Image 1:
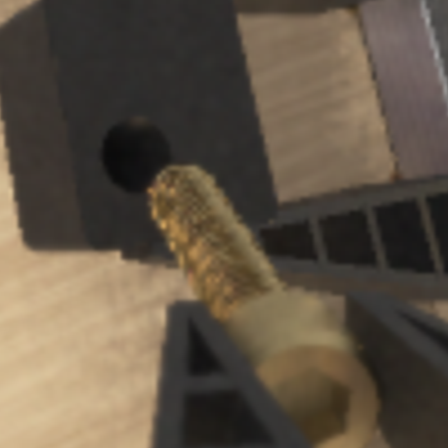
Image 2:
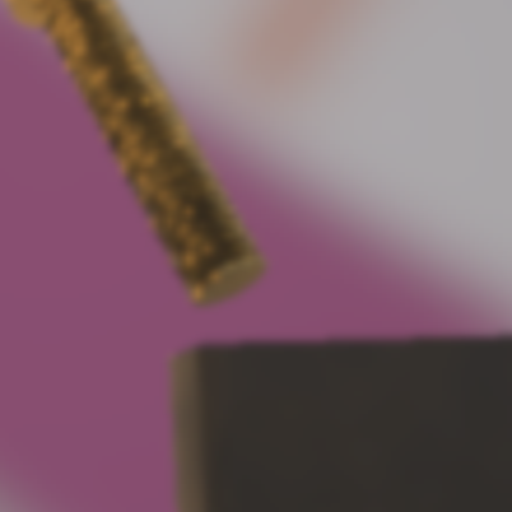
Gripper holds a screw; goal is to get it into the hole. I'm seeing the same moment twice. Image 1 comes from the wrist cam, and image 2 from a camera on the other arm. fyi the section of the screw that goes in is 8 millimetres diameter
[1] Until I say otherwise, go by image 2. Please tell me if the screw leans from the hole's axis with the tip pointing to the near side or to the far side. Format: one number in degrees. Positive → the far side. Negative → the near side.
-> -11

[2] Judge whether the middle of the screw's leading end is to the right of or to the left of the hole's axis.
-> Left

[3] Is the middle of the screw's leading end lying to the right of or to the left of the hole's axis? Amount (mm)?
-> Left, 4.8 mm

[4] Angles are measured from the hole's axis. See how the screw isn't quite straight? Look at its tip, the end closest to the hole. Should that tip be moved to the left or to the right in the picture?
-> Left

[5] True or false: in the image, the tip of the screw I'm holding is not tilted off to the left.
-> True

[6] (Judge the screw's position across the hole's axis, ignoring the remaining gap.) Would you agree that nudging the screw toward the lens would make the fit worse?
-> Yes
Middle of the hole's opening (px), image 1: (136, 155)
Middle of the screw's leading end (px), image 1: (182, 195)
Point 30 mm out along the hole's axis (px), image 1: (255, 131)
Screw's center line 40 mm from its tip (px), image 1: (295, 387)
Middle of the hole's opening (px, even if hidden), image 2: (289, 350)
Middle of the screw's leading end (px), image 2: (230, 285)
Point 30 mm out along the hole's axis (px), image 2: (265, 35)
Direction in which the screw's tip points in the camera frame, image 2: [0.40, 0.80, -0.45]
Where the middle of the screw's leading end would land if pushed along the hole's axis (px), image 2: (235, 351)
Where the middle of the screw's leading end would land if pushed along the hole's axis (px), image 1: (162, 197)

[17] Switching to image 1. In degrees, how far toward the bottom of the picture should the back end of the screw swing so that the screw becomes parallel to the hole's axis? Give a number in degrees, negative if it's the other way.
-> -22

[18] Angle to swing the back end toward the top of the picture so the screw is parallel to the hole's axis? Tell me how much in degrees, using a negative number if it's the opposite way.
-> 22
